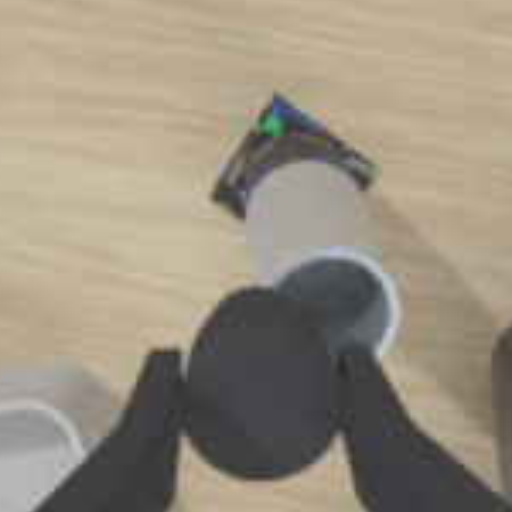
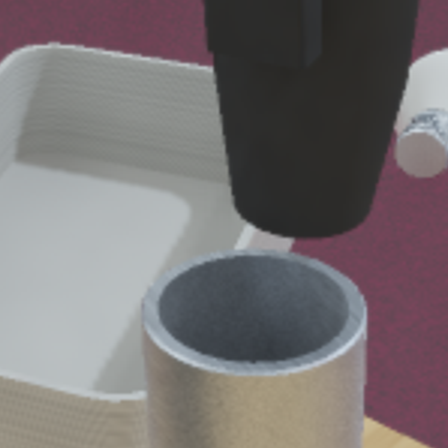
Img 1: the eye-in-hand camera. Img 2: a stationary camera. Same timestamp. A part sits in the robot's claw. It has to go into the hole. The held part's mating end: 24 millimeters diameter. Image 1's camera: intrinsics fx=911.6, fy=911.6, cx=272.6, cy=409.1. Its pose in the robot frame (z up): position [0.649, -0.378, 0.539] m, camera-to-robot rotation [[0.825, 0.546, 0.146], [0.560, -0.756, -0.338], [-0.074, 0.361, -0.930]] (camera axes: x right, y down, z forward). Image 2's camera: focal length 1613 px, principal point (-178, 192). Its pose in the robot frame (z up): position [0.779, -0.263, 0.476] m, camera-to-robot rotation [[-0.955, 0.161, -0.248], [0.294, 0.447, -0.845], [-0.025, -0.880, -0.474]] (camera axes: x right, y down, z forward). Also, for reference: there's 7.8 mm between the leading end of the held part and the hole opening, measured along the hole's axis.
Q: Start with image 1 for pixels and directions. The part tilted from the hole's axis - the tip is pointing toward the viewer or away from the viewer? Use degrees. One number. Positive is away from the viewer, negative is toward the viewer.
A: 3
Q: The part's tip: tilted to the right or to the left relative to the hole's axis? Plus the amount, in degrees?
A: 2 deg left
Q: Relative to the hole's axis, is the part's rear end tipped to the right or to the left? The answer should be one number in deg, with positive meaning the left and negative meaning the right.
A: -2
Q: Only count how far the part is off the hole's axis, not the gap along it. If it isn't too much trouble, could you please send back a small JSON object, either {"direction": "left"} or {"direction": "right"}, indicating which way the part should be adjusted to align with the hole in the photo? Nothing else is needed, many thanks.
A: {"direction": "right"}
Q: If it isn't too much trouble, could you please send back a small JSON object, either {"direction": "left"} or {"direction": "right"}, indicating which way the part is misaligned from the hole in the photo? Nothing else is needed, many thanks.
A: {"direction": "left"}
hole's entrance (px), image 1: (330, 316)
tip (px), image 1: (254, 331)
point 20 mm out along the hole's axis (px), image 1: (339, 352)
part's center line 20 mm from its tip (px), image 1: (258, 364)
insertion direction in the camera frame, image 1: [-0.03, -0.43, 0.90]
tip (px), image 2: (301, 200)
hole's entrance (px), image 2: (251, 306)
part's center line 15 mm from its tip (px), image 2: (307, 105)
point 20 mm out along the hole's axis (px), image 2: (250, 176)
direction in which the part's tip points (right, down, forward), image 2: [0.11, 0.83, 0.55]
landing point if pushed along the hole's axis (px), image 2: (300, 249)
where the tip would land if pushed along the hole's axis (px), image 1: (254, 317)
